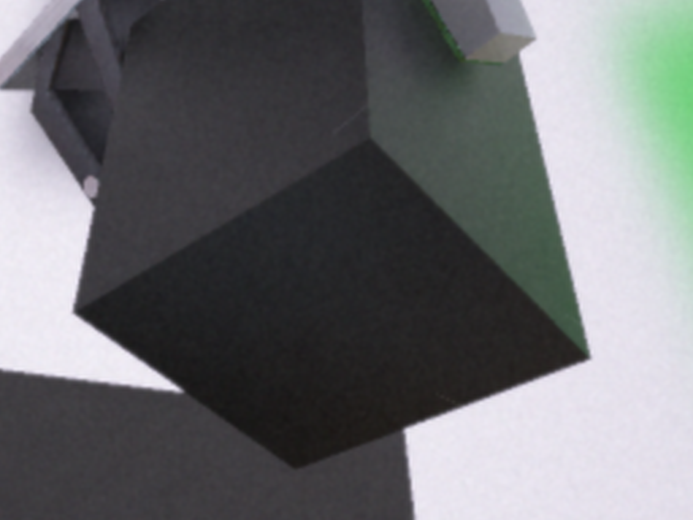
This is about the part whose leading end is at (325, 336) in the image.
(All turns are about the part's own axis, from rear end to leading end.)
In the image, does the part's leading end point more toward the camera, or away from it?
toward
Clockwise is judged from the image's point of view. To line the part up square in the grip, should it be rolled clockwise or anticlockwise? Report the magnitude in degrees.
anticlockwise, 6°
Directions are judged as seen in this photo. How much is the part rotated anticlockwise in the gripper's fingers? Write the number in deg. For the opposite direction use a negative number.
-6
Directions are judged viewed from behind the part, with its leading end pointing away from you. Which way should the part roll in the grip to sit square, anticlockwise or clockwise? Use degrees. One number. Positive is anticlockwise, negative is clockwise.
-6
